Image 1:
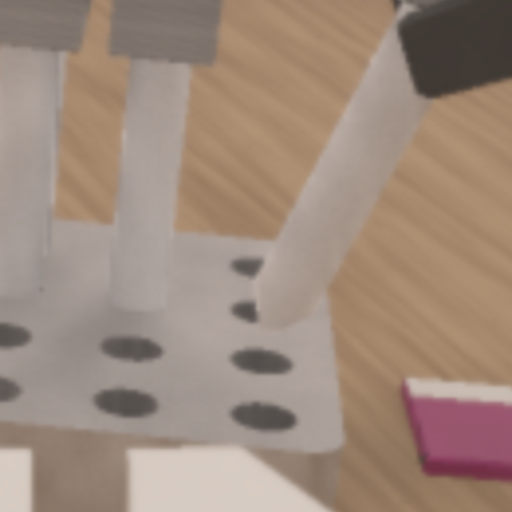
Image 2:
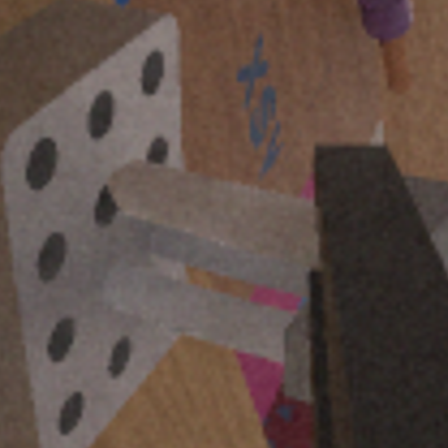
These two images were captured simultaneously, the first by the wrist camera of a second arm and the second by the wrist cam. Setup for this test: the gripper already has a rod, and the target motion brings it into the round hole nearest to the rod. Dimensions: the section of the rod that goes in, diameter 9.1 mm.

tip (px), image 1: [267, 326]
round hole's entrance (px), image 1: [264, 416]
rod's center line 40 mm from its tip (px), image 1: [400, 83]
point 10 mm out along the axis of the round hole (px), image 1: [273, 351]
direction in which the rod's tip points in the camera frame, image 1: [-0.36, 0.69, 0.63]
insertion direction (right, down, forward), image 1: [-0.08, 0.87, 0.48]
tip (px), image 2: [113, 181]
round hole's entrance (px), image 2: [42, 164]
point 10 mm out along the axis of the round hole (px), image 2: [92, 178]
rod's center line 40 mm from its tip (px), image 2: [297, 230]
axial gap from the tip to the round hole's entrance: 13.4 mm
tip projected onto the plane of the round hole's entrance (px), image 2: [46, 162]
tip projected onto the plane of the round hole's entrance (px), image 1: [255, 415]
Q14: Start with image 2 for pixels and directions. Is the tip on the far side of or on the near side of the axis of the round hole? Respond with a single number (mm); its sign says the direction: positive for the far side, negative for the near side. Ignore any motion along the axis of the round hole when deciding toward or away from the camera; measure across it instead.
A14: 1.1
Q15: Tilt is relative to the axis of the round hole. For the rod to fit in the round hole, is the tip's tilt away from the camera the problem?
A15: Yes
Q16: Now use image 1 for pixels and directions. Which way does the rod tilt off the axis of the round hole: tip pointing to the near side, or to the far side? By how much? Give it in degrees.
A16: far side, 11°
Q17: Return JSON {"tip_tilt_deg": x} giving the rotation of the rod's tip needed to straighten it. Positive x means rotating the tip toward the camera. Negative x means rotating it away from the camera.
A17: {"tip_tilt_deg": 11}
